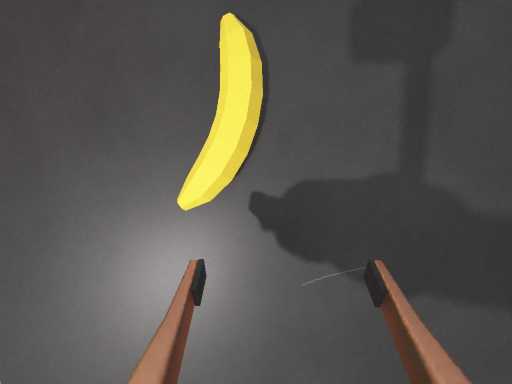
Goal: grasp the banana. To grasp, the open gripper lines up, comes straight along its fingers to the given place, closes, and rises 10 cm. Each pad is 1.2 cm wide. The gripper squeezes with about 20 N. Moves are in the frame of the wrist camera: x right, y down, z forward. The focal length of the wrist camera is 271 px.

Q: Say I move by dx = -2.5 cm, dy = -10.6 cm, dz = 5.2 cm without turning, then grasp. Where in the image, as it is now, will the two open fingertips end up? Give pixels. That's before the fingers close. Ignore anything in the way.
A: (181, 83) and (293, 81)

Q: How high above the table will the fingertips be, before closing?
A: 0.7 cm

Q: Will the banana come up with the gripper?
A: Yes.

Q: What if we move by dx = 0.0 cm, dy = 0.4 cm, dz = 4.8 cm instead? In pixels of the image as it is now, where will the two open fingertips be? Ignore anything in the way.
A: (219, 253) and (334, 253)
